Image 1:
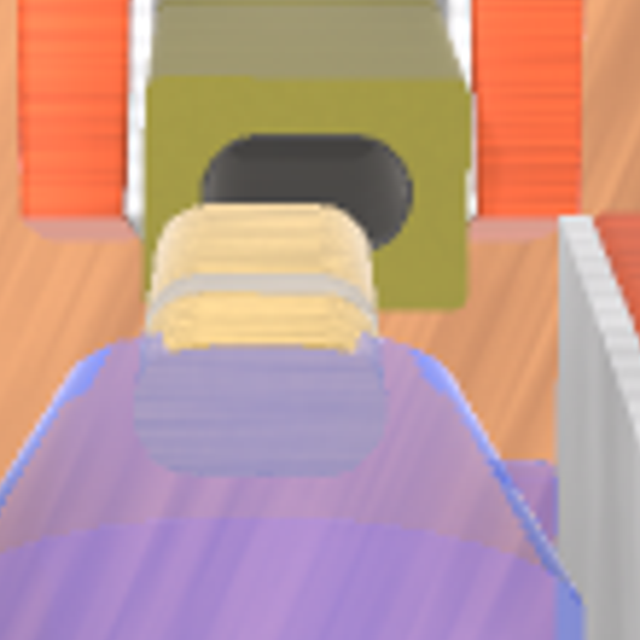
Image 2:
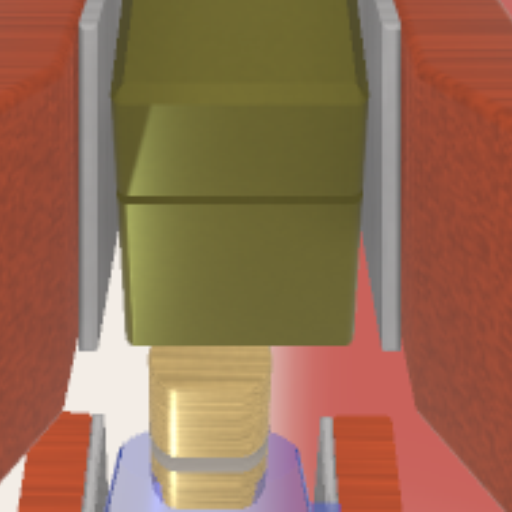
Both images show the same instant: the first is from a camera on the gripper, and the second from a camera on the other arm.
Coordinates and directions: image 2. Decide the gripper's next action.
Move the grasped component 3 mm to the right. Then push it straight in.
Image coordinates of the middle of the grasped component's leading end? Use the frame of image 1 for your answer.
(262, 257)
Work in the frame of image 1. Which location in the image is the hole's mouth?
(306, 194)
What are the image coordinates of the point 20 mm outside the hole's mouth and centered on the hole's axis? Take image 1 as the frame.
(319, 323)
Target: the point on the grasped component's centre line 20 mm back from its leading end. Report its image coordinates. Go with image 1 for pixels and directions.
(259, 416)
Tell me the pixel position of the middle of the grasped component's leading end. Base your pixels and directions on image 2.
(210, 352)
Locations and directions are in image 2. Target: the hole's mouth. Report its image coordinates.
(239, 263)
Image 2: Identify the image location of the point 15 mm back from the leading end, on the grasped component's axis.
(209, 446)
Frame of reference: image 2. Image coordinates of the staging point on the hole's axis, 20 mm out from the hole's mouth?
(239, 400)
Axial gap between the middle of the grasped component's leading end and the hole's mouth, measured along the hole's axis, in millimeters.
12 mm
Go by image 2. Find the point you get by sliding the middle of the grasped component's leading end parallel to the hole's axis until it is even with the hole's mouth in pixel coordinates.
(208, 268)
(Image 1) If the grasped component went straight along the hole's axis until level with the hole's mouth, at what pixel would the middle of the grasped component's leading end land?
(260, 186)
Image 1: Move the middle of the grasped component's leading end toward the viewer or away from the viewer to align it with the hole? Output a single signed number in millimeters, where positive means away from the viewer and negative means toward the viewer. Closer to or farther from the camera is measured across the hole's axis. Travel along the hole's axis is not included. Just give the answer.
1
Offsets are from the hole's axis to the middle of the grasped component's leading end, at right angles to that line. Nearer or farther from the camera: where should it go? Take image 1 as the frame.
farther
